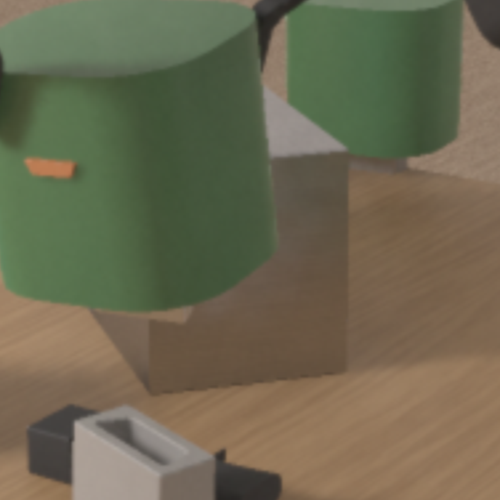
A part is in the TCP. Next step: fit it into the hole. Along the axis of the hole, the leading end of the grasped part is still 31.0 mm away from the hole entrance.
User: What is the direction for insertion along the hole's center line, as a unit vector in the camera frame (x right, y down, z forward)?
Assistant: [-0.01, 0.94, 0.35]

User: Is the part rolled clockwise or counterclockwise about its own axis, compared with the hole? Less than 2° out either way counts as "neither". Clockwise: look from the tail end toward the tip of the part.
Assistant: counterclockwise

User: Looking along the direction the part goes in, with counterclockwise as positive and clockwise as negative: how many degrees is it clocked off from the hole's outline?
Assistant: 20°

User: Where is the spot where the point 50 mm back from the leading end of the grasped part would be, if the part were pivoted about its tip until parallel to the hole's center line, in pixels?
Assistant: (153, 92)

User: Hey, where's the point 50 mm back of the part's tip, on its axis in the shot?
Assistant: (115, 94)

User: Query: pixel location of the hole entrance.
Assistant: (143, 438)

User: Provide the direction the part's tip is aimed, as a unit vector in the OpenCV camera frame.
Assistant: [0.15, 0.93, 0.35]

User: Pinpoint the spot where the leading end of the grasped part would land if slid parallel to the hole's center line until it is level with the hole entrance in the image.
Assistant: (143, 438)

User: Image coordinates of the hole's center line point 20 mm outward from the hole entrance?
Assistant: (146, 357)

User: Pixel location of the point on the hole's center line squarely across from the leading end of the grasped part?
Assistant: (147, 311)
